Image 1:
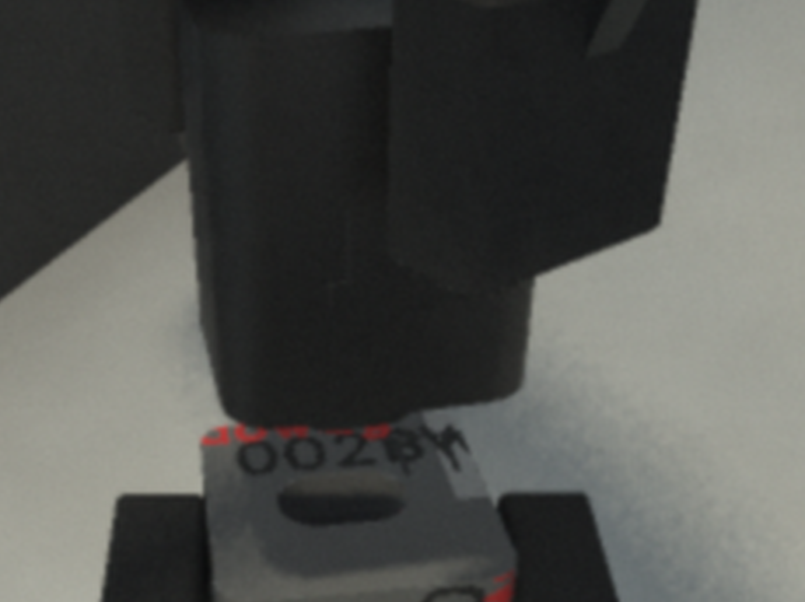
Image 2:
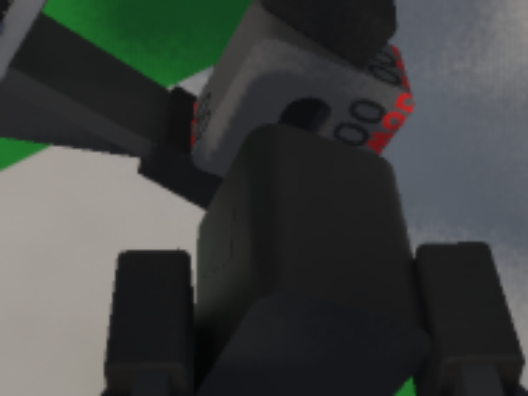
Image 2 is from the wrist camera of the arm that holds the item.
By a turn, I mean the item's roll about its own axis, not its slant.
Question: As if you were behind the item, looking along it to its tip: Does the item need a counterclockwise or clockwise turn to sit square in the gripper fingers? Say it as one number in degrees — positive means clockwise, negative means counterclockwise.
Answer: -24.2
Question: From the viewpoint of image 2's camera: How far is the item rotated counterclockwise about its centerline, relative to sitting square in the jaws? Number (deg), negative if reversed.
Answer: -24.2
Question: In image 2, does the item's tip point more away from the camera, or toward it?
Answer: away
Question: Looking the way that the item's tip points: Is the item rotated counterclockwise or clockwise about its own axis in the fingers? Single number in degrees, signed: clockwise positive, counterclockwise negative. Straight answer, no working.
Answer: 24.2
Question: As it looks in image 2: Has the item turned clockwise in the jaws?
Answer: yes
